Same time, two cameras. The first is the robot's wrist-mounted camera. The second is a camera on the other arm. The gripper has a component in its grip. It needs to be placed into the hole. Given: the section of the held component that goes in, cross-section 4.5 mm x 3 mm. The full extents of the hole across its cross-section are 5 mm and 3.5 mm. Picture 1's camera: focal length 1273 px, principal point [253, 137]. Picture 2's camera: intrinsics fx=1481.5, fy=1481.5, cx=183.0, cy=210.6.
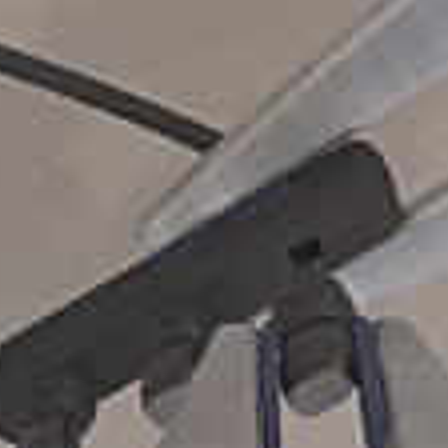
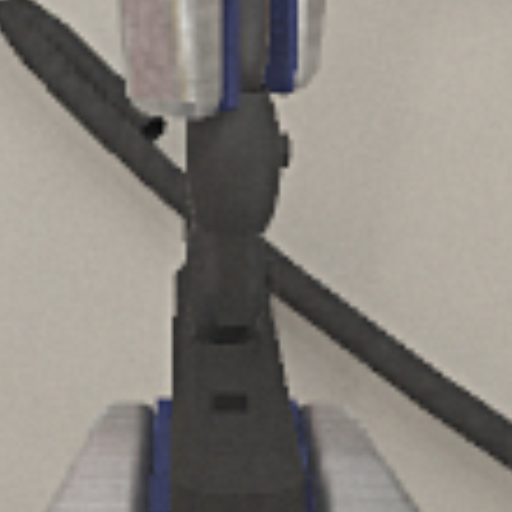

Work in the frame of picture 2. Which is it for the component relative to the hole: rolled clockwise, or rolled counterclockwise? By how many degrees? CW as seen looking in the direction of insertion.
Can't tell exactly from this view: somewhere between 16.0° clockwise and 17.0° counterclockwise. I'd look again from closer, or from another side.

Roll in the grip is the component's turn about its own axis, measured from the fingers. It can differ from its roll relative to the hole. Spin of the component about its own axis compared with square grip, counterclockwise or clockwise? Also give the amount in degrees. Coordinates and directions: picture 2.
Unclear from this view: probably between 26.0° counterclockwise and 58.0° counterclockwise. I'd look again from closer, or from another side.

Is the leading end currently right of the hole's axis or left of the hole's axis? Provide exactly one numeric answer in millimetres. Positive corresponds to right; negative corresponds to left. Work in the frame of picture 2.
0.1

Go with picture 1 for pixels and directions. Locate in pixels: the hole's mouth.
[306, 252]

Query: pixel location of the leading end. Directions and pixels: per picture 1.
[308, 273]

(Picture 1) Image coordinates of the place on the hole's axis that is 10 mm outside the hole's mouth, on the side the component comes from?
[309, 279]

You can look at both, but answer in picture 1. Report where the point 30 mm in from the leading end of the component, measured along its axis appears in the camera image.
[318, 372]

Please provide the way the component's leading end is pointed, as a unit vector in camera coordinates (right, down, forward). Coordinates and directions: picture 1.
[0.00, -0.31, 0.95]

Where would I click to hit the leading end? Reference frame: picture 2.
[232, 320]

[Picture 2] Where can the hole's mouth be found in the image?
[230, 402]

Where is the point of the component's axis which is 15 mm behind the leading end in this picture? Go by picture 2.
[232, 163]

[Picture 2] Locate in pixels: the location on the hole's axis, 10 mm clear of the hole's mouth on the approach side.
[231, 301]

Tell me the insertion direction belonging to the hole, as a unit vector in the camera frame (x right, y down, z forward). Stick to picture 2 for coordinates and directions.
[0.00, 0.98, 0.22]

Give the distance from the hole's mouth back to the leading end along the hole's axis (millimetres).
8.2 mm

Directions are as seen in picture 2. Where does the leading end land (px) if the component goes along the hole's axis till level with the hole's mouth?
[231, 402]

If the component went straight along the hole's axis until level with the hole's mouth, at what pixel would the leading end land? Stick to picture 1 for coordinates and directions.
[305, 251]
